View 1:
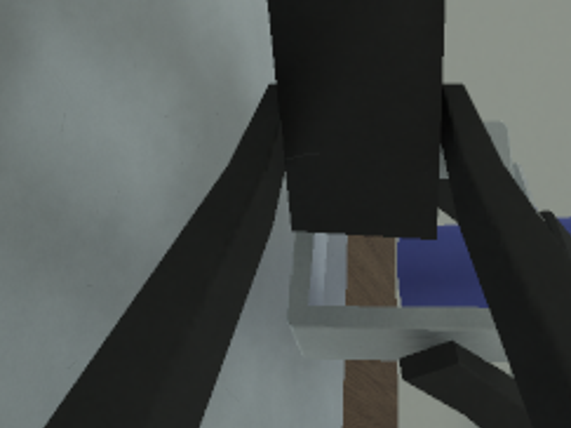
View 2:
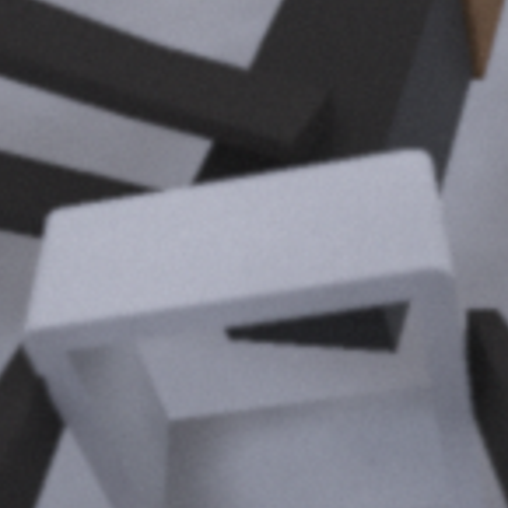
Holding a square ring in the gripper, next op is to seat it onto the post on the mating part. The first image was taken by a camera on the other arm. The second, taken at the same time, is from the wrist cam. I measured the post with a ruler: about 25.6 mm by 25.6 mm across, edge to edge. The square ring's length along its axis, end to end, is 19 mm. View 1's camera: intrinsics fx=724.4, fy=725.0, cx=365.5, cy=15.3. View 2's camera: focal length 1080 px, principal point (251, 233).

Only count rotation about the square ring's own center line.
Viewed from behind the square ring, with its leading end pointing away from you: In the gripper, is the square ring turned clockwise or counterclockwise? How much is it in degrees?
Counterclockwise, 11.5°
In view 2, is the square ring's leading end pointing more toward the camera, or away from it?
Away
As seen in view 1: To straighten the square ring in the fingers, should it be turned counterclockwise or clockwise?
Counterclockwise
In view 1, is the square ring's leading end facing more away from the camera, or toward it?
Toward
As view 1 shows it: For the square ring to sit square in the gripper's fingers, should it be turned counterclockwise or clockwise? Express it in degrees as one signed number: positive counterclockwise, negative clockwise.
+11.5
